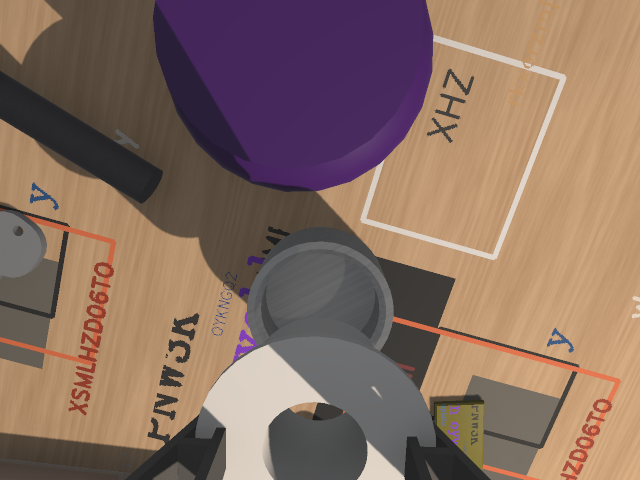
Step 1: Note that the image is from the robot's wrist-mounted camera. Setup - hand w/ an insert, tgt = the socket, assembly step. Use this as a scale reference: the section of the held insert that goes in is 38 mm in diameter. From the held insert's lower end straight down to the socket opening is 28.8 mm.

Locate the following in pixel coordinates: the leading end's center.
(318, 383)
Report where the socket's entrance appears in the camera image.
(320, 312)
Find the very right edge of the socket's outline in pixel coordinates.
(379, 314)
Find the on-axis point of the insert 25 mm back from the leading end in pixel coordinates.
(315, 438)
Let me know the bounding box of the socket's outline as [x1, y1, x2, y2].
[260, 255, 379, 367]
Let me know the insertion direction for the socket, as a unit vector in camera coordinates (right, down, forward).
[0.02, -0.22, 0.98]
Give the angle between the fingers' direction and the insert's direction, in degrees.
1 deg
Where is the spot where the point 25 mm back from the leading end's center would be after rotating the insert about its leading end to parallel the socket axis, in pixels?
(316, 443)
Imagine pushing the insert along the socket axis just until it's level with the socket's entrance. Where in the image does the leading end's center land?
(320, 337)
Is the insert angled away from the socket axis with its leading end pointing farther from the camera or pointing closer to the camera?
farther
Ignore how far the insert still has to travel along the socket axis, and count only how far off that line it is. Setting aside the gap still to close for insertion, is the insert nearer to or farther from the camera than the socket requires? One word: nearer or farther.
farther
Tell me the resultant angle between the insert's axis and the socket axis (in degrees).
3 deg
